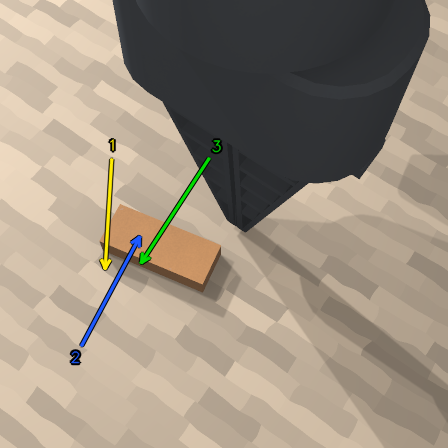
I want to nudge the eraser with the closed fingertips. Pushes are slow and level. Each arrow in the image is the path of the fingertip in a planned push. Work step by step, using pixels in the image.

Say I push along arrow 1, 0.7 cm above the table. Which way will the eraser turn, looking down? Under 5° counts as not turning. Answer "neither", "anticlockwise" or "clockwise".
Center of mass: [161, 247]
Path: [111, 159] to [105, 268]
Looking along the push, its line passes 2.4 cm right of the center of mass.
Pushing on the right turns it counterclockwise.
Answer: anticlockwise
